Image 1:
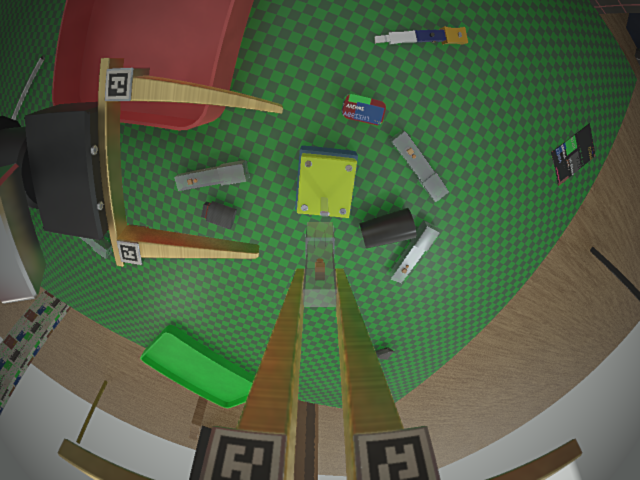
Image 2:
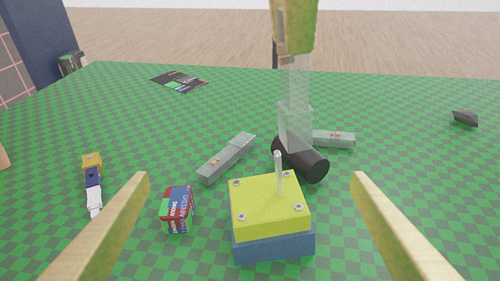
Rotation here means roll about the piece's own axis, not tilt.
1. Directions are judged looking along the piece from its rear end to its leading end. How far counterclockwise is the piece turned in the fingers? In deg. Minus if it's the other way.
0
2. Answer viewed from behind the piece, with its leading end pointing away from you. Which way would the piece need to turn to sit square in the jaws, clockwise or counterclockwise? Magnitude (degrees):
0°
